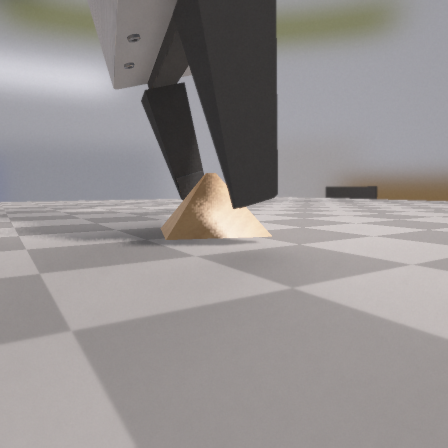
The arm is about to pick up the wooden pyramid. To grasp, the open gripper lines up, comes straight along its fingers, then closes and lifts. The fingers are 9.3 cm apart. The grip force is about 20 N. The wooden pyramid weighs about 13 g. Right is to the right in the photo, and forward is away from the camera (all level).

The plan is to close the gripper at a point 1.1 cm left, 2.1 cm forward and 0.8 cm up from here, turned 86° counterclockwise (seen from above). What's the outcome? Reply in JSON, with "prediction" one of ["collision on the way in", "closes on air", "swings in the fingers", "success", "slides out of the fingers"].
{"prediction": "closes on air"}
